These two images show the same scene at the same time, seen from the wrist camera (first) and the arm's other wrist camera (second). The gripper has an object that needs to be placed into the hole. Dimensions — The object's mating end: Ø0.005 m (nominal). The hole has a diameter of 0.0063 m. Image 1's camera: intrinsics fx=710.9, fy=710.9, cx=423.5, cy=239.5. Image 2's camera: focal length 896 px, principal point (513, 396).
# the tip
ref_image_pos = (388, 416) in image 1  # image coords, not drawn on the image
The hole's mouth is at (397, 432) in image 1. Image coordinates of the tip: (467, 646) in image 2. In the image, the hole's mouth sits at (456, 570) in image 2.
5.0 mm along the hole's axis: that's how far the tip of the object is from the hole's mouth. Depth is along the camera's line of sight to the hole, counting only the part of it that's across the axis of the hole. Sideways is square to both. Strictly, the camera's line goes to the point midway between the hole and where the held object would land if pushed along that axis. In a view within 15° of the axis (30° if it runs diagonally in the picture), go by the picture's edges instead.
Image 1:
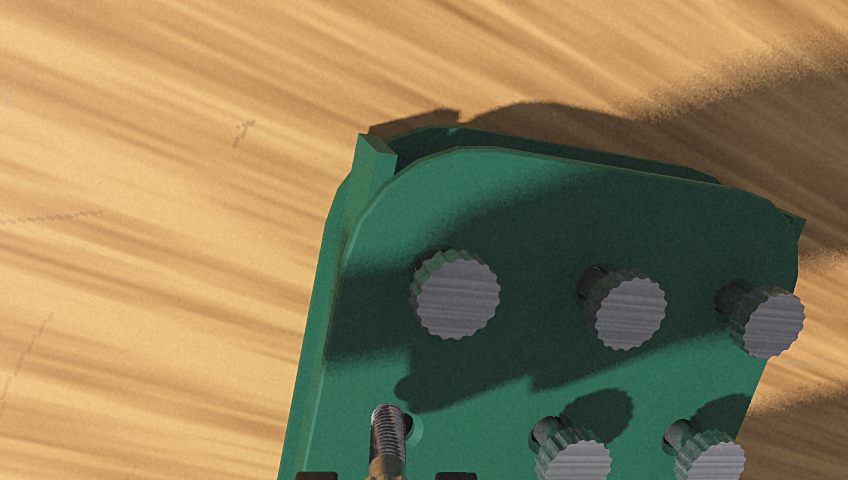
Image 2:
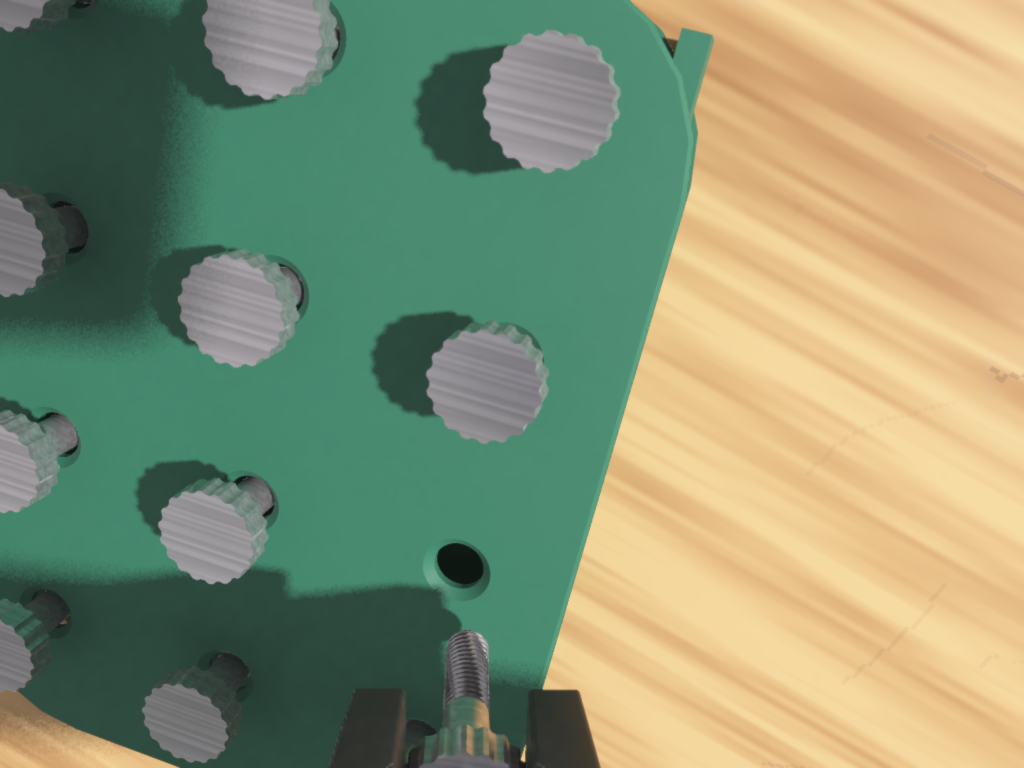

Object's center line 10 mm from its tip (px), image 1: (387, 459)
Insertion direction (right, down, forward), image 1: [-0.29, -0.35, 0.89]
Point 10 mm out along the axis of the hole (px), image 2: (431, 615)
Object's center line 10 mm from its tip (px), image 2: (466, 703)
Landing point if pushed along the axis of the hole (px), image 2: (478, 623)
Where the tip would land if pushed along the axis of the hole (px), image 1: (380, 397)

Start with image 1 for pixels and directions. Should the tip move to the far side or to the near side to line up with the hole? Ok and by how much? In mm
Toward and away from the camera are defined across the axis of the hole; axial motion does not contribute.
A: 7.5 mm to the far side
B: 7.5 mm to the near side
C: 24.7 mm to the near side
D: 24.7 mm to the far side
A

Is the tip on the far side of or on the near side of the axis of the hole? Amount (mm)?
7.5 mm to the near side

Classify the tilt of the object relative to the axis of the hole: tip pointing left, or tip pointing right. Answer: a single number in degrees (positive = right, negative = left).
14

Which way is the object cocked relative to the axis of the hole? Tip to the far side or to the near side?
Far side

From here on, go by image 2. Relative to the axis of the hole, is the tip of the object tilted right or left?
Left

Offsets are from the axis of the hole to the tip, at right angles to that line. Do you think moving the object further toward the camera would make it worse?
No
